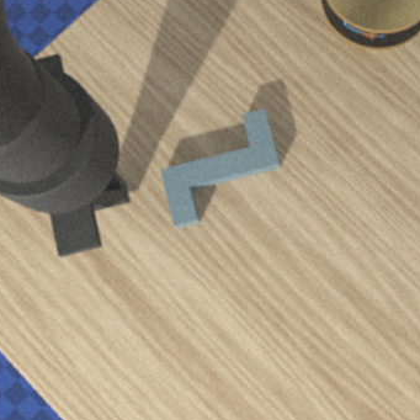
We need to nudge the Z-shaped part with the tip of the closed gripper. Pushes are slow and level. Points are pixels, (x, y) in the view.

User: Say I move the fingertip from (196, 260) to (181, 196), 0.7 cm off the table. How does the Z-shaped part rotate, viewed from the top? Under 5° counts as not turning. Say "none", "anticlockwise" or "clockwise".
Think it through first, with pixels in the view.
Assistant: In the view, it goes mostly up.
The center of mass is at (221, 169).
The push's line passes left of the center of mass.
Pushing up, left of the center of mass, turns it clockwise.
Answer: clockwise
